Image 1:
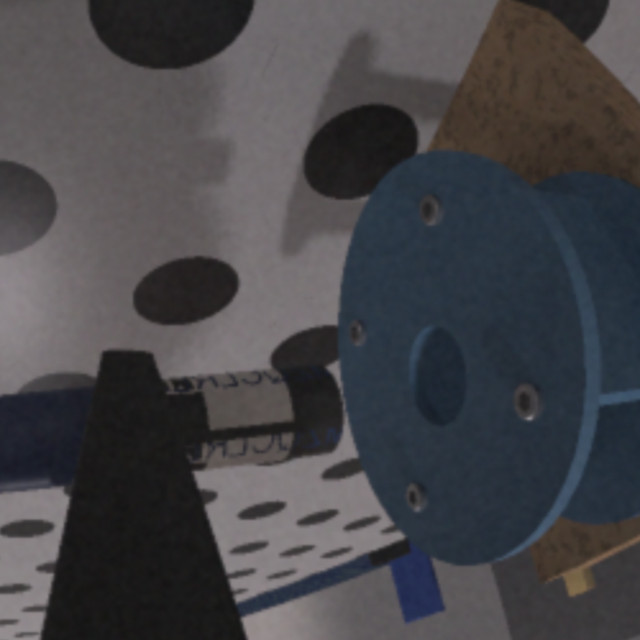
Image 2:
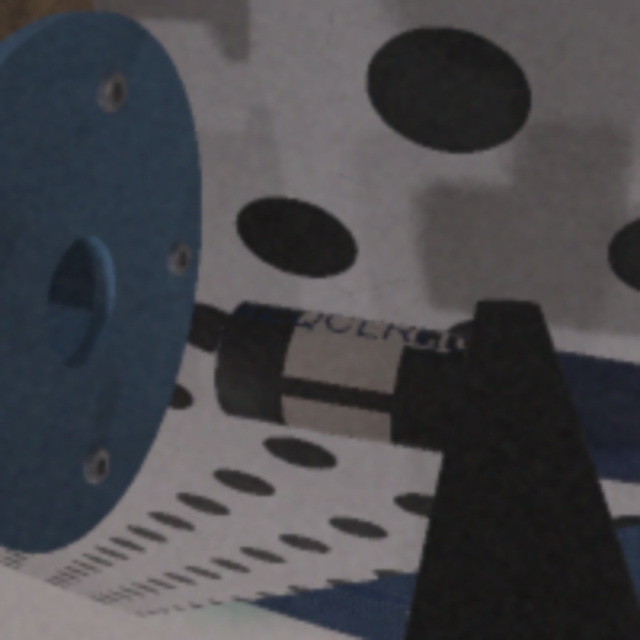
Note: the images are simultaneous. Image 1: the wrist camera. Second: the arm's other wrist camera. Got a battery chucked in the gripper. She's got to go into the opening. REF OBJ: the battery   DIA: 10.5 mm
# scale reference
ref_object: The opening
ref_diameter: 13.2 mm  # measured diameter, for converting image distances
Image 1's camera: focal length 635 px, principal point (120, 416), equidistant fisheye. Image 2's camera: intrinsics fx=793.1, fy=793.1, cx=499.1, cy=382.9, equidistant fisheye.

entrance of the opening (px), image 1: (436, 376)
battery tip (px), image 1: (325, 409)
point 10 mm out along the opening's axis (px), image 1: (373, 382)
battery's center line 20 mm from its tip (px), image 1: (159, 427)
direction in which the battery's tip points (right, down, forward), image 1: [0.99, -0.10, 0.12]
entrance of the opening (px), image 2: (82, 302)
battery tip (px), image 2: (234, 358)
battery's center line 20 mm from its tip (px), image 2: (450, 393)
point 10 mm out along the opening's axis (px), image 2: (169, 316)
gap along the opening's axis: 17.8 mm
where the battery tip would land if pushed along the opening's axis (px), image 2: (71, 329)
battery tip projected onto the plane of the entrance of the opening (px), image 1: (445, 395)
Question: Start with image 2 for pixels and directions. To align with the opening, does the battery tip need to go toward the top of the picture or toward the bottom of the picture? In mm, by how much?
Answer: 2.8 mm up
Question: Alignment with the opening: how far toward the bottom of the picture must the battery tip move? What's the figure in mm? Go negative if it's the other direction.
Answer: -2.8
